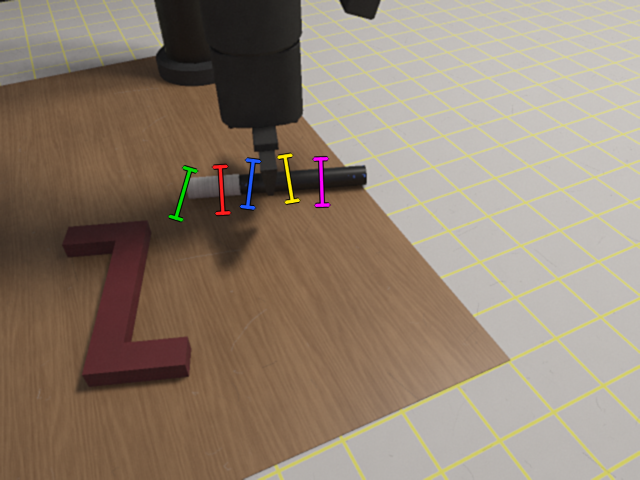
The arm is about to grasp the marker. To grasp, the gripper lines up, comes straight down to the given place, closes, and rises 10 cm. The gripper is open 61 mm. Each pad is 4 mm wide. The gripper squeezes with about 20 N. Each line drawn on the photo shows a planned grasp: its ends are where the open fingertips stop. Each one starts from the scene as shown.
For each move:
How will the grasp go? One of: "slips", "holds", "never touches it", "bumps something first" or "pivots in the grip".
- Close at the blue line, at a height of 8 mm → holds
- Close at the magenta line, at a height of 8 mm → holds
